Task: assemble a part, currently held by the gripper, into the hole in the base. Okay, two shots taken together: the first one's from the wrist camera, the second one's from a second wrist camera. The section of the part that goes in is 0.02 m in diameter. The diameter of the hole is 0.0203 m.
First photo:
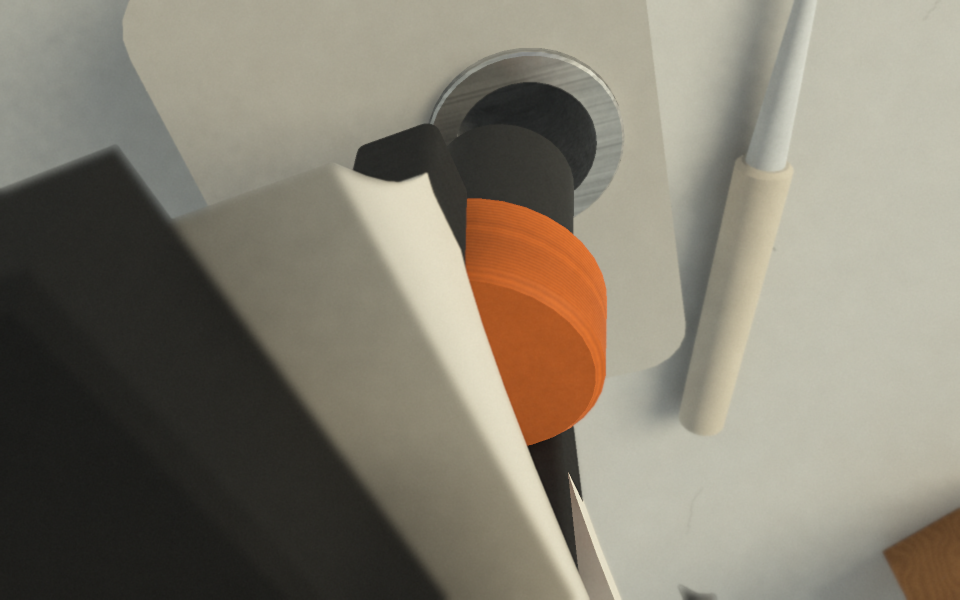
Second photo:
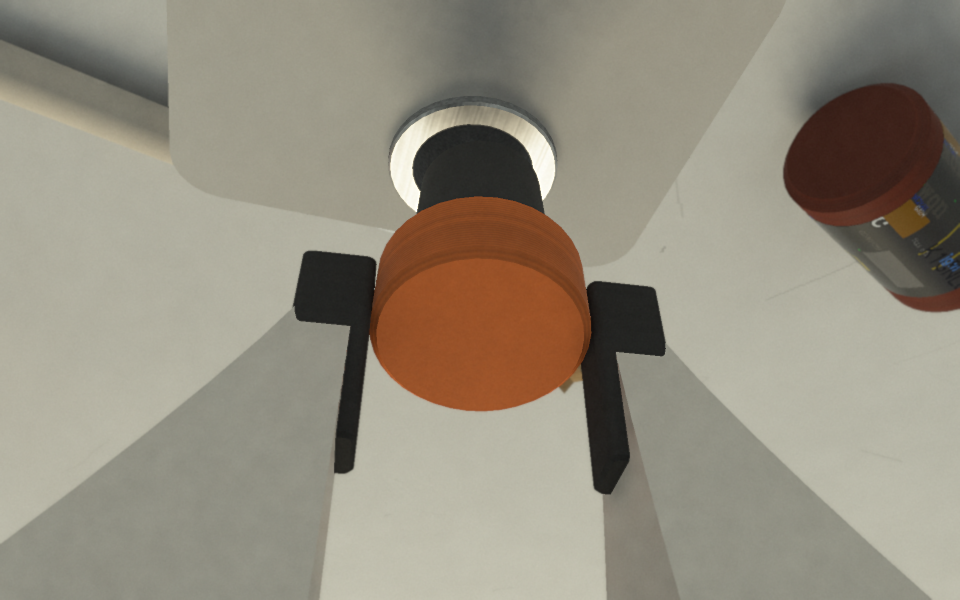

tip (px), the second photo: (480, 194)
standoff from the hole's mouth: 9.0 mm
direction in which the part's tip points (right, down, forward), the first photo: [0.12, -0.68, 0.73]
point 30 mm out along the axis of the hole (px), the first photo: (550, 272)
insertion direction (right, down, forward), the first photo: [-0.05, -0.61, 0.79]
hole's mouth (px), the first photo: (526, 149)
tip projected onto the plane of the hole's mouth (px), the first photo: (499, 154)
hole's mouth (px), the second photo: (472, 172)
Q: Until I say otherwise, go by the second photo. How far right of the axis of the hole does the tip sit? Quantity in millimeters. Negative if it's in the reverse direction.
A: 1.3
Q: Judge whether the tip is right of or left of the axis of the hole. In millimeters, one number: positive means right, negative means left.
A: 1.3
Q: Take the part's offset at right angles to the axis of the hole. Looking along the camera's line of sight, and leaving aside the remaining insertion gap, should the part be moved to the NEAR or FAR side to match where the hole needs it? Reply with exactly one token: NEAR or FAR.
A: FAR
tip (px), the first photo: (503, 185)
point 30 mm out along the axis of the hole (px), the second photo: (470, 313)
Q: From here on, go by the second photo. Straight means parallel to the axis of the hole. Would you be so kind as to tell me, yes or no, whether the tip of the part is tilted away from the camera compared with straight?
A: Yes
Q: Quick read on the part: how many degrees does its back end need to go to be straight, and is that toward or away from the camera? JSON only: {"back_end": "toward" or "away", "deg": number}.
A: {"back_end": "away", "deg": 11}
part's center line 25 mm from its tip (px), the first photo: (480, 313)
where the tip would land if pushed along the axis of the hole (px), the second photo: (480, 155)
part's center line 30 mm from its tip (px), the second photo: (480, 319)
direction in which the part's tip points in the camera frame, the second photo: [0.00, -0.64, 0.77]
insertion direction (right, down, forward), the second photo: [0.01, -0.78, 0.63]
